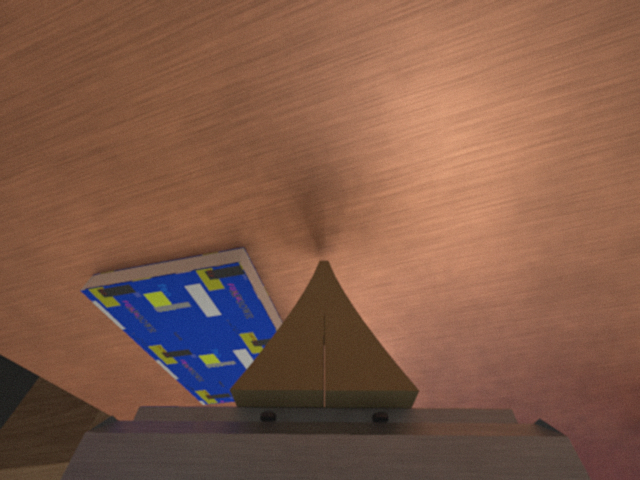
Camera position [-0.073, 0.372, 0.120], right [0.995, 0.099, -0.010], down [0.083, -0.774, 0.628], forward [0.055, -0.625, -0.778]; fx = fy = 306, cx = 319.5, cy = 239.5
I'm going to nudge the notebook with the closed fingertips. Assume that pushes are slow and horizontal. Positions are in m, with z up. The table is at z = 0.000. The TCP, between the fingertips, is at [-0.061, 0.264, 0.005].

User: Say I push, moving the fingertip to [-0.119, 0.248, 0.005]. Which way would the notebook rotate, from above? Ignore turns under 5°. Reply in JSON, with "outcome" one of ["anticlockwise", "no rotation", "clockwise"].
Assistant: {"outcome": "anticlockwise"}

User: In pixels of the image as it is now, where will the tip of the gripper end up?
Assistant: [214, 276]

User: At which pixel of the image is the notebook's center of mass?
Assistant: [219, 343]
